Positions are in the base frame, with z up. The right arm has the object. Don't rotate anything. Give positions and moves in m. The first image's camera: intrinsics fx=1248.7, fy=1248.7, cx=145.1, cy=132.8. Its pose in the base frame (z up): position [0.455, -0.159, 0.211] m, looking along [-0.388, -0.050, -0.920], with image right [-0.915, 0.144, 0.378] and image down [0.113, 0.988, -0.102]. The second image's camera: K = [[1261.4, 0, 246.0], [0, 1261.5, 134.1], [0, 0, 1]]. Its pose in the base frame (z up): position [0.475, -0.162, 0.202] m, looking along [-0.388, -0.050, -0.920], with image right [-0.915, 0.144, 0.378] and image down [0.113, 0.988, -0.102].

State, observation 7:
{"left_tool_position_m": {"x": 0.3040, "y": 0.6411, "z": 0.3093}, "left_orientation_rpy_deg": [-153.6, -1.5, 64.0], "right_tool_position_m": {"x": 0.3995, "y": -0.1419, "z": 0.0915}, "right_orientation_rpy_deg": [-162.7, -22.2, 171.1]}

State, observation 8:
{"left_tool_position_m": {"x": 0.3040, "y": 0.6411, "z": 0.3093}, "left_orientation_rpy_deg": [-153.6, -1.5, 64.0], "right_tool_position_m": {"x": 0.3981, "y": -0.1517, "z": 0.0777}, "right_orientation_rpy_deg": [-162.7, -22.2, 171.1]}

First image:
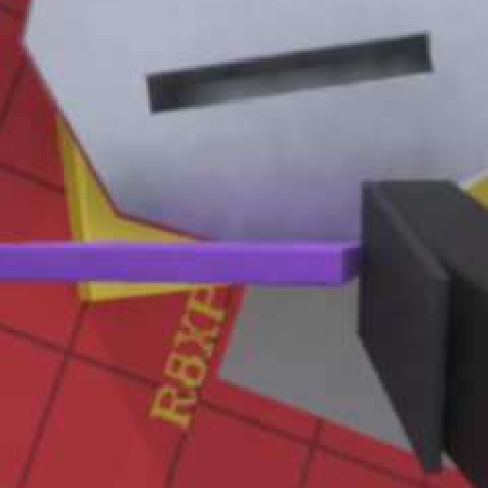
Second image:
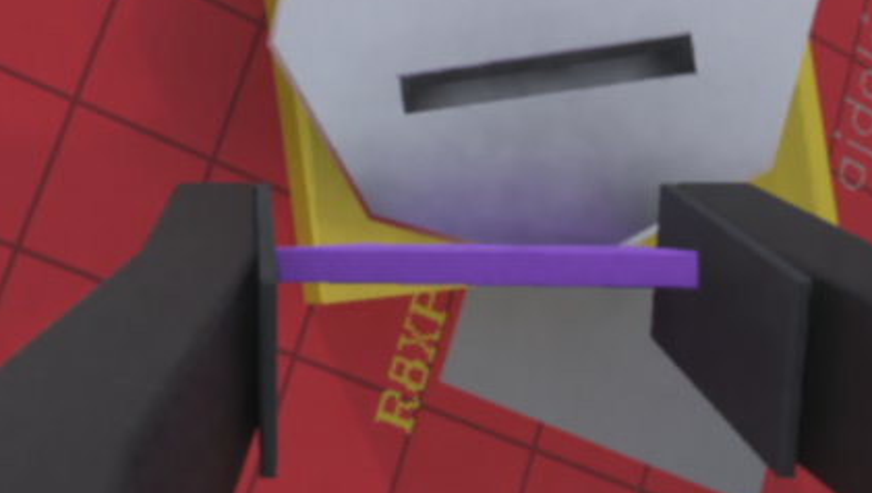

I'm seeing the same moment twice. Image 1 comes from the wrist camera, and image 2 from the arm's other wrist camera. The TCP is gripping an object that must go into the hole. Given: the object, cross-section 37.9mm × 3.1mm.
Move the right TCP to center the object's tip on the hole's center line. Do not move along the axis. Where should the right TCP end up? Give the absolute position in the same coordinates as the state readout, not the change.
{"x": 0.3895, "y": -0.1756, "z": 0.0835}

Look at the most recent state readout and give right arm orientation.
[-162.7, -22.2, 171.1]
